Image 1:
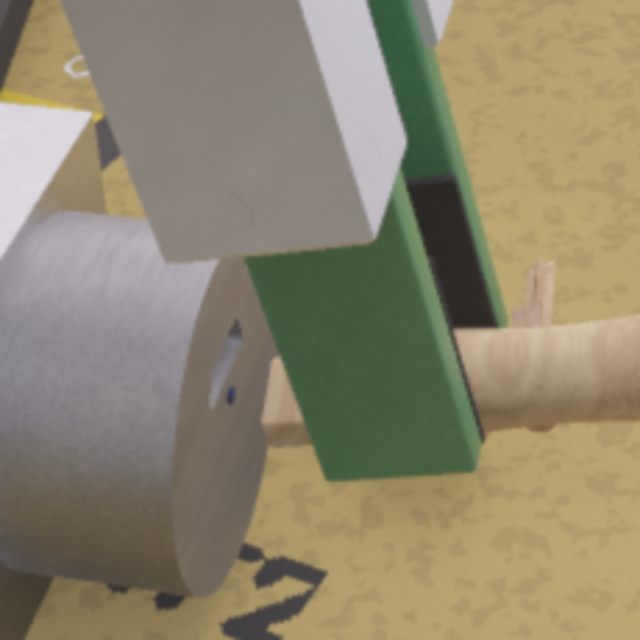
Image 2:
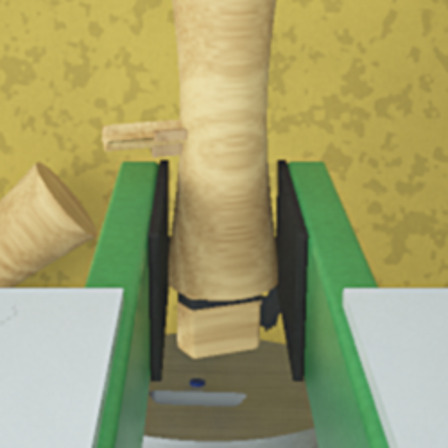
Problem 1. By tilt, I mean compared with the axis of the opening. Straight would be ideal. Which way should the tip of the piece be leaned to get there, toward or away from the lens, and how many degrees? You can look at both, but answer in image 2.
Toward the lens, 14°
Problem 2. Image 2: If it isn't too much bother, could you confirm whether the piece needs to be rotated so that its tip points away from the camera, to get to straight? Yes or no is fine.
No
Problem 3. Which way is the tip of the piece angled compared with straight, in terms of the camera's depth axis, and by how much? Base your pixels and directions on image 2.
Away from the camera, 14°
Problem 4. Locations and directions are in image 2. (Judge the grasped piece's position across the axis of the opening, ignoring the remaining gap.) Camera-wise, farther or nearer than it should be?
Farther
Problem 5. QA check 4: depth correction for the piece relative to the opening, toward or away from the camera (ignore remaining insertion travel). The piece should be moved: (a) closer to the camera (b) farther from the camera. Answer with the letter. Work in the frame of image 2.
a
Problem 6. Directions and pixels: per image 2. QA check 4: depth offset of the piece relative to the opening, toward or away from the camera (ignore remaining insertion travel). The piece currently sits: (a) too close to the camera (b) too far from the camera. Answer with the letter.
b
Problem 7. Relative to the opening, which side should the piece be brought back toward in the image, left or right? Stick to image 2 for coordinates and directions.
Left
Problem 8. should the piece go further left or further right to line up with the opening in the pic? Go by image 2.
further left
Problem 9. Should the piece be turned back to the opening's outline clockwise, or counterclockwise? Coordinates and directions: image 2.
clockwise
